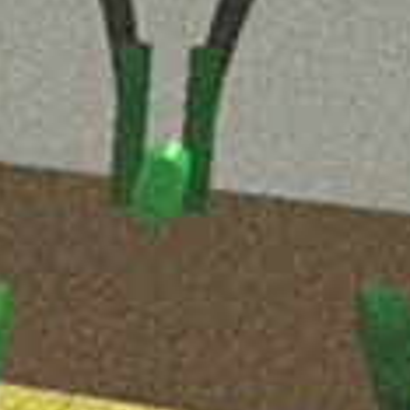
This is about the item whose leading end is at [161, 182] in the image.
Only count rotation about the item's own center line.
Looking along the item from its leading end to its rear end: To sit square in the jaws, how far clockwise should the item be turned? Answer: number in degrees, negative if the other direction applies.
-11.5
